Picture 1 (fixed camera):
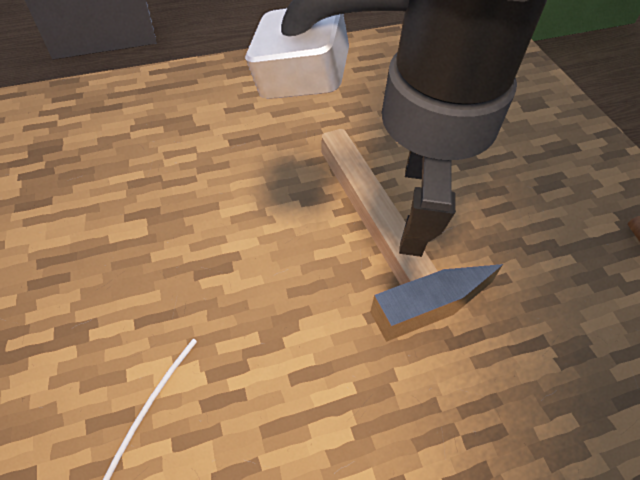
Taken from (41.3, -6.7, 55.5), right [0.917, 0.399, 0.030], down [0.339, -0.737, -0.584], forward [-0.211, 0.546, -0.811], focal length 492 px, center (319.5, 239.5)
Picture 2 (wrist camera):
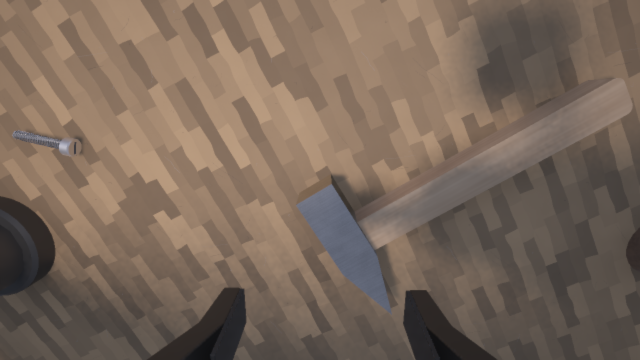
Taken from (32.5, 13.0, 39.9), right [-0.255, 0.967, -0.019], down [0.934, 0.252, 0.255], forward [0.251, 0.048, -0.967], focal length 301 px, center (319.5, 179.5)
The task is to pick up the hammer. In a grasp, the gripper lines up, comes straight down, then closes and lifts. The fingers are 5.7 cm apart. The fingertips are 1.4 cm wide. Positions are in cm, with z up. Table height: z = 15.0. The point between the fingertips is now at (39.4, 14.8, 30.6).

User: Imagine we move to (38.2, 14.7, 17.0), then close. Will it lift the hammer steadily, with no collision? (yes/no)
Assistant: no
